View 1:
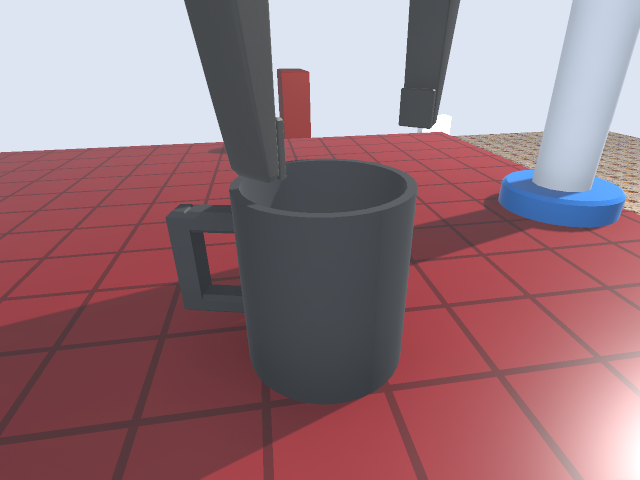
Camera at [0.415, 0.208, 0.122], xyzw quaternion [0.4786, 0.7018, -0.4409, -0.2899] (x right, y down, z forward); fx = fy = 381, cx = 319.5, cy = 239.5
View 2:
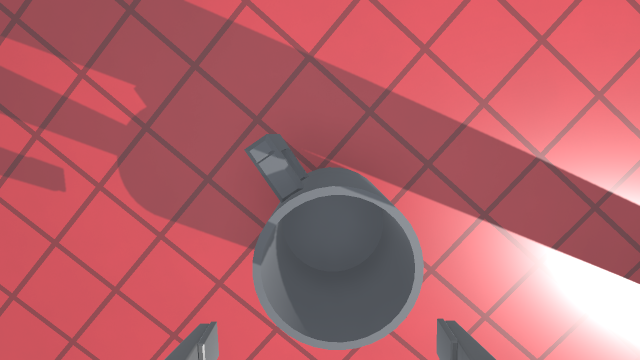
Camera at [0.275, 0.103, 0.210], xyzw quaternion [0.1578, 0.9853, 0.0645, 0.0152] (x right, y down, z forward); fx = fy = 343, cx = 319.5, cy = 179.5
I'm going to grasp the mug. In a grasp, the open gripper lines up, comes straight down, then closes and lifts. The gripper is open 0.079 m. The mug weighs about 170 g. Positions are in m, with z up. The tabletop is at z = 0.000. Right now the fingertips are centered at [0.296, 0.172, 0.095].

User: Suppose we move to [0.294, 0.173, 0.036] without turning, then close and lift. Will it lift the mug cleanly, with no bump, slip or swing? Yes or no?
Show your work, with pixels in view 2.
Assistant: Open fingertips: [255, 273] and [404, 270]
Their height above the table: 0.036 m
Way in: clear.
The fingers overlap it by 0.042 m from their tips.
Width at the pads: 0.063 m
Once gripped, the pads press on it about 15° from head-on.
Weight: about 170 g
Center of mass: [327, 228], 0.024 m horizontally from the middle of where it's gripped
The pads can hold that.
Answer: Yes
